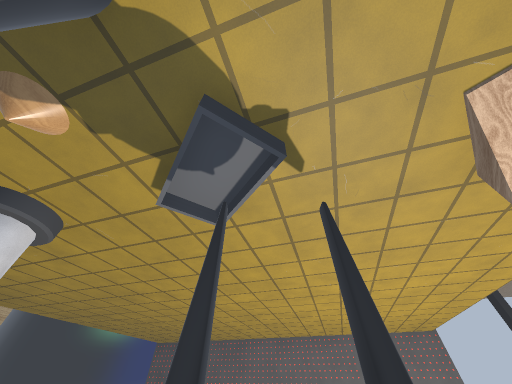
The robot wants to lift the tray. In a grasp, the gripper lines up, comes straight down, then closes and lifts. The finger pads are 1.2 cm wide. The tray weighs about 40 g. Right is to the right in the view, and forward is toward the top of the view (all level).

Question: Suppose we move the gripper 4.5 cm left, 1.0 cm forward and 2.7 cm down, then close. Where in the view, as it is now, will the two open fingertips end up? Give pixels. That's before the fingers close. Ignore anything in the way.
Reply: (177, 173) and (263, 173)

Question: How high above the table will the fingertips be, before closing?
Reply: 0.8 cm

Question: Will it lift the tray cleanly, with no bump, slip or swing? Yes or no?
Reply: No
